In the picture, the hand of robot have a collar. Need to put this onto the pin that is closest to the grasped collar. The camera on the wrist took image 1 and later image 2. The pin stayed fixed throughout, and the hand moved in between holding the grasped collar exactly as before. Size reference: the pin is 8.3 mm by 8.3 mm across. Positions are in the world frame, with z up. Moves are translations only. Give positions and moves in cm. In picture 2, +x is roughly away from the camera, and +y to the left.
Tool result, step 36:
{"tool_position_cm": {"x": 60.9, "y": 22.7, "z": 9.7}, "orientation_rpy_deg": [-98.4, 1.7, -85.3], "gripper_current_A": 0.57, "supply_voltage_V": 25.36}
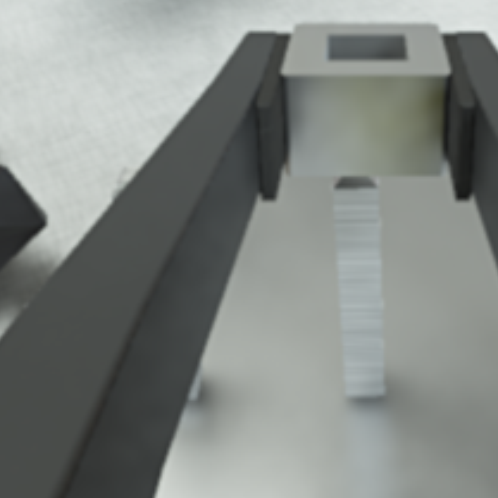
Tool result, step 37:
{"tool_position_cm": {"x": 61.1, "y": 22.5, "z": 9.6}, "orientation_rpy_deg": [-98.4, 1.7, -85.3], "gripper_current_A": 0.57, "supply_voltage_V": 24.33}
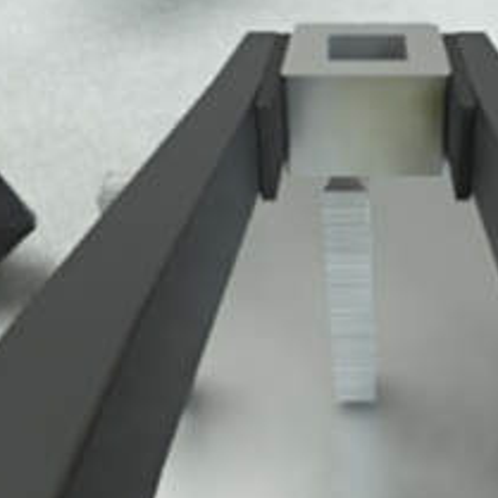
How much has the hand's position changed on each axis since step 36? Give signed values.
{"x": 0.2, "y": -0.2, "z": -0.1}
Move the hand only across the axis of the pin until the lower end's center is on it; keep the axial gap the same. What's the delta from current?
{"x": -0.1, "y": 0.4, "z": 0.0}
